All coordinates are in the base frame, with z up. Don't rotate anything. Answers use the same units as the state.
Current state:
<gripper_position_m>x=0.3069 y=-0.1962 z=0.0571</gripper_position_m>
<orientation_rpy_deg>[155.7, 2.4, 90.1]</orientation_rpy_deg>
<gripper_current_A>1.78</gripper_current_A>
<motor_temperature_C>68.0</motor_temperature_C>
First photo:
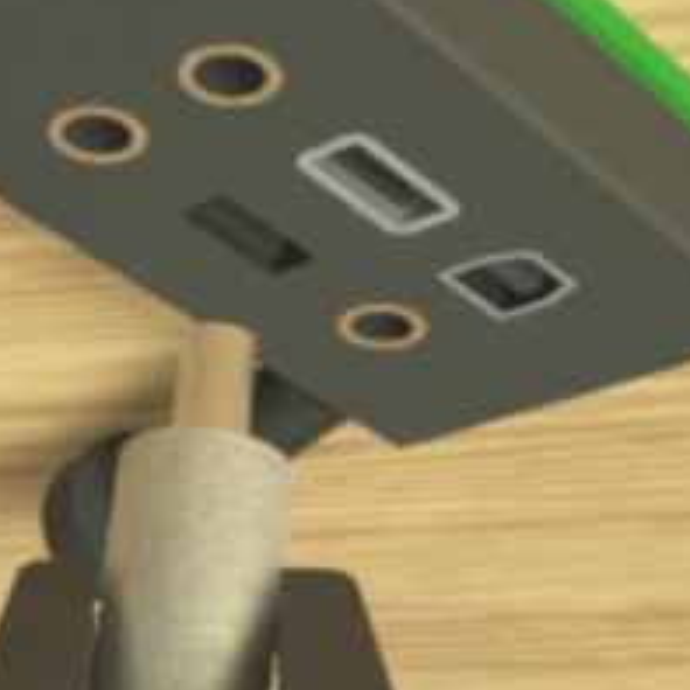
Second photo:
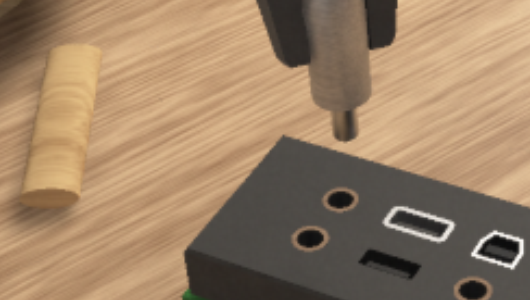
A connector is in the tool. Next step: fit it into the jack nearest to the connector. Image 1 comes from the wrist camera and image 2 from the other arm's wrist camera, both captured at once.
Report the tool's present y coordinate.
-0.1962 m

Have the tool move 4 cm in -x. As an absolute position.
x=0.2669 y=-0.1962 z=0.0571

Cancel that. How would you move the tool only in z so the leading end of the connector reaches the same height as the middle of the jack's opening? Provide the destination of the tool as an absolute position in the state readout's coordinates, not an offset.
x=0.3069 y=-0.1962 z=0.0370
